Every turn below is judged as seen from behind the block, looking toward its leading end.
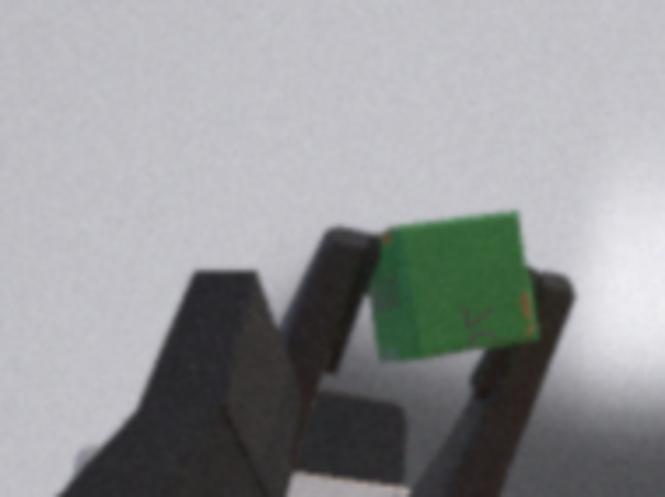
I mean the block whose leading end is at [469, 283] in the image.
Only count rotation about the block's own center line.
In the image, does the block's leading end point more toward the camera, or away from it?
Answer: Toward

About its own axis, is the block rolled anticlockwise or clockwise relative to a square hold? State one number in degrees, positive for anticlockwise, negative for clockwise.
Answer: -19.6

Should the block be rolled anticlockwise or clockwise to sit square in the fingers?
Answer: Anticlockwise
